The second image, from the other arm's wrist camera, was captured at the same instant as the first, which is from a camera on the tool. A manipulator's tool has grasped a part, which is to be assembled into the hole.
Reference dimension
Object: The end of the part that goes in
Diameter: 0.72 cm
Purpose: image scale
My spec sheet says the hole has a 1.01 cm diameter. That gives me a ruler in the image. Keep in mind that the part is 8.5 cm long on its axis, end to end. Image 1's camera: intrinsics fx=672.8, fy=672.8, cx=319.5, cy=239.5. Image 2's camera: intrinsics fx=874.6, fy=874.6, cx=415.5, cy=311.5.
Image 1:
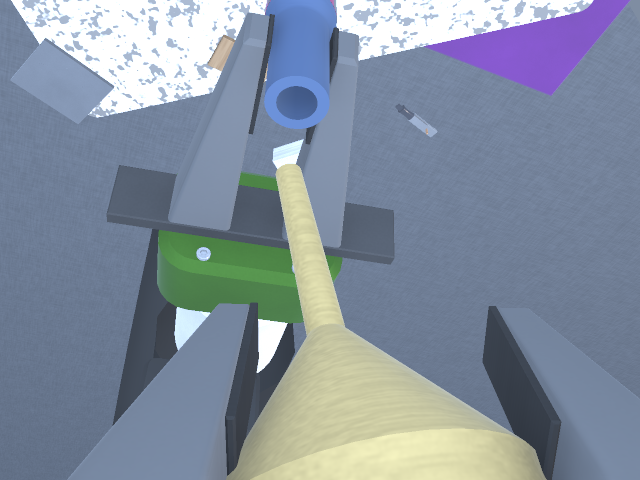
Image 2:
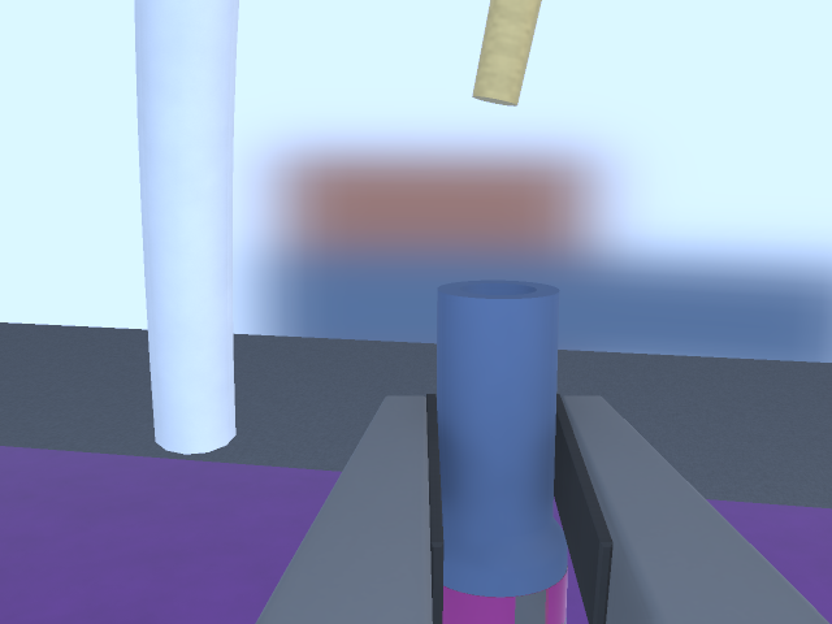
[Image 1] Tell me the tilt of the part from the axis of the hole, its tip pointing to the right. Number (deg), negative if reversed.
-11
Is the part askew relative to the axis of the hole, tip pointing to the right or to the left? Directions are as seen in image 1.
left
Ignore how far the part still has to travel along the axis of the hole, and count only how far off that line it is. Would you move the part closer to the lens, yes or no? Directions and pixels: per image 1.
Yes
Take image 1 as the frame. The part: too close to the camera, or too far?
Too far
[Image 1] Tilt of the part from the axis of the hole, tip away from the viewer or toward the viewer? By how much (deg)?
0°
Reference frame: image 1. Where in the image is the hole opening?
(296, 103)
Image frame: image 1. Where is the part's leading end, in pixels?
(288, 173)
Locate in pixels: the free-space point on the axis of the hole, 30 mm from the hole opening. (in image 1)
(292, 189)
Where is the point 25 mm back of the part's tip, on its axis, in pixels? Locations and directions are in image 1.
(309, 259)
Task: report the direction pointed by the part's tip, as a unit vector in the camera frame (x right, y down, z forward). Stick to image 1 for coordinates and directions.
[-0.19, -0.75, 0.64]
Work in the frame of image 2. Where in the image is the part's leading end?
(494, 101)
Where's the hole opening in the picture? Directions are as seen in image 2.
(498, 289)
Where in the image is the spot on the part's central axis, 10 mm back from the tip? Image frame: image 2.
(512, 19)
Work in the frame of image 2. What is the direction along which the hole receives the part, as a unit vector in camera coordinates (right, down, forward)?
[0.00, 0.98, 0.18]
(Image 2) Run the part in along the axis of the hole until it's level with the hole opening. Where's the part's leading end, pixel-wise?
(491, 290)
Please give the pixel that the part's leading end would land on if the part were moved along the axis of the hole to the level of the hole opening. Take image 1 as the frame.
(292, 106)
